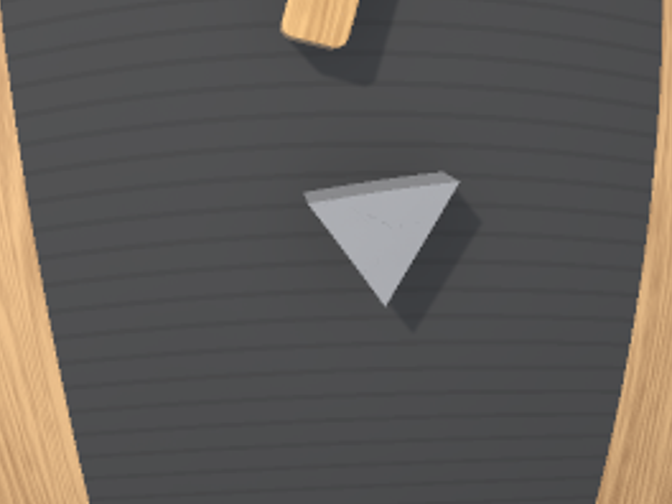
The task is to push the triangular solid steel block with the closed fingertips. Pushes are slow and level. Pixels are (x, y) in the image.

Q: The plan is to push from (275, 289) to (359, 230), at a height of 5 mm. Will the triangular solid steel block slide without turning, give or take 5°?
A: Yes.
